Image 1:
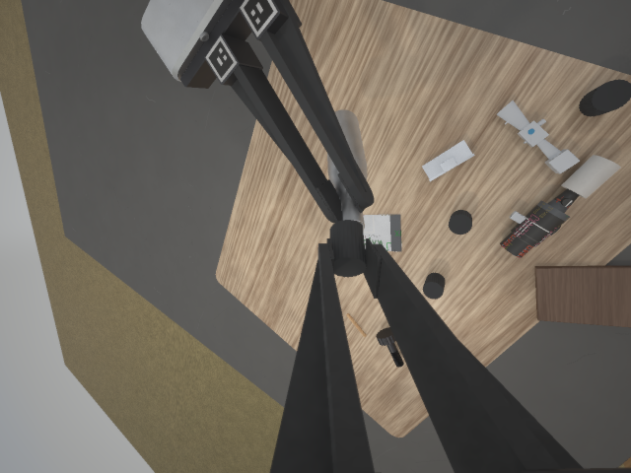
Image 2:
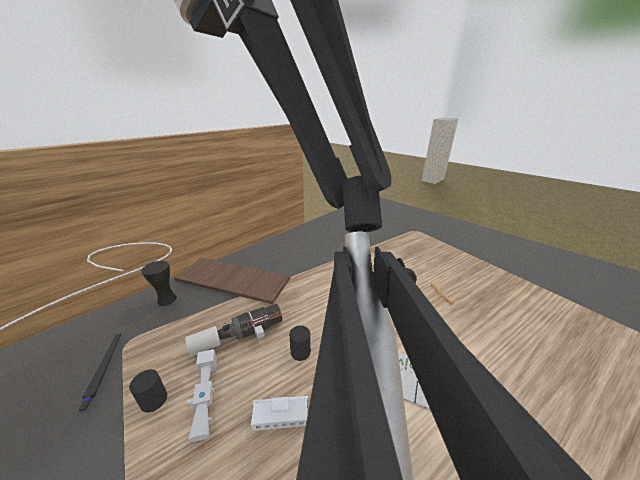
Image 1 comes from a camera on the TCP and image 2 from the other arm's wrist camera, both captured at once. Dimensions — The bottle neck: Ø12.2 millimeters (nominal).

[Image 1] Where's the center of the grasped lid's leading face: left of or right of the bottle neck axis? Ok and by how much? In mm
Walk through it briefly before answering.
Leading end at (346, 230), bottle neck at (354, 227)
Gap along the axis ≈ 2.4 mm
Pushed straight on, it lands at (346, 227)
Its miss has a component of 8.0 px left
Scale that way ≈ 1.78 px/mm
Offset = 8.0 / 1.78 = 4.5 mm
Final answer: Left, 4.5 mm
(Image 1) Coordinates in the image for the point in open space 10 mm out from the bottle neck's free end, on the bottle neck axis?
(355, 241)
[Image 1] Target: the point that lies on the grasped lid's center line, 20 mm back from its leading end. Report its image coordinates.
(347, 260)
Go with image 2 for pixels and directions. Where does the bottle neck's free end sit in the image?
(356, 234)
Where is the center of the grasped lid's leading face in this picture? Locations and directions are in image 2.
(363, 228)
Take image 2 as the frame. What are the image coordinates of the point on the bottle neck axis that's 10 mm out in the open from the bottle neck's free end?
(354, 216)
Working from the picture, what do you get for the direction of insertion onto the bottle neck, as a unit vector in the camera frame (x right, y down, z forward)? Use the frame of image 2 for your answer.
[0.05, 0.96, -0.26]
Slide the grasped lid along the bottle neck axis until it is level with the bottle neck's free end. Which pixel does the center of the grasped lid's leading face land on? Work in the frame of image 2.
(364, 232)
